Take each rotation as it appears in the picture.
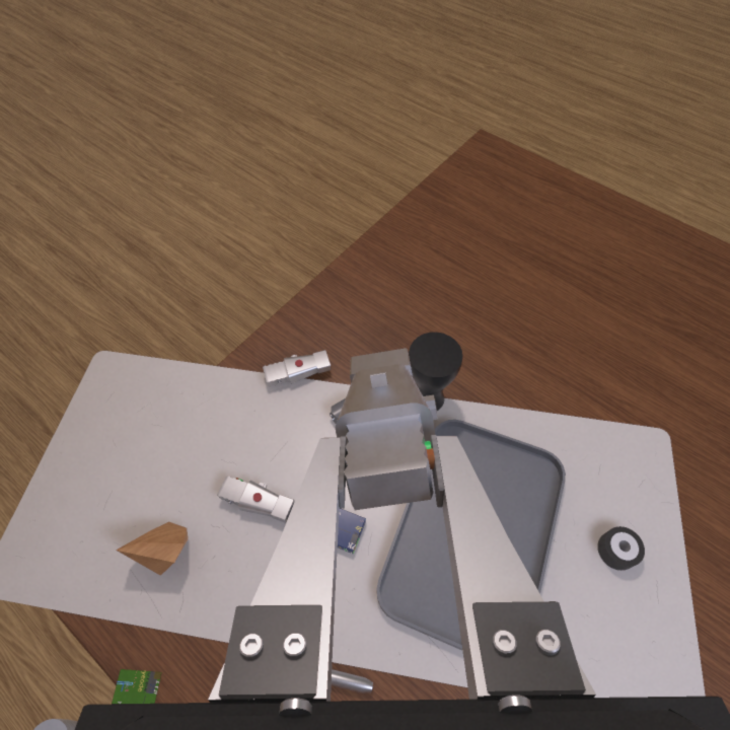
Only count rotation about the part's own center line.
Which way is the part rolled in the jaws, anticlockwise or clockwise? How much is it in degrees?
Anticlockwise, 9°
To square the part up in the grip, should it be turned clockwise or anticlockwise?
Clockwise
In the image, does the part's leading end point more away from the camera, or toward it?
Away
